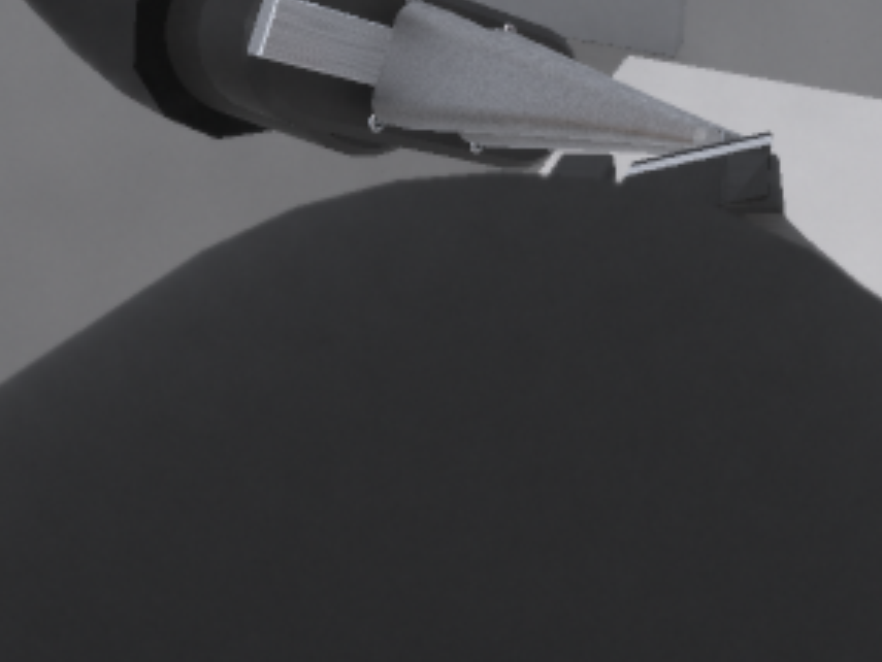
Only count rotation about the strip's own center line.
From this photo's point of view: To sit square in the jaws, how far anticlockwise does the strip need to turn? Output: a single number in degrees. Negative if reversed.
-13
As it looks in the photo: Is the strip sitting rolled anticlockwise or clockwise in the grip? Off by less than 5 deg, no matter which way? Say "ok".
anticlockwise
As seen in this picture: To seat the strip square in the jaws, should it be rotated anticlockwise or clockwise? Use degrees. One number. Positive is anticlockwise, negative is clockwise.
-13
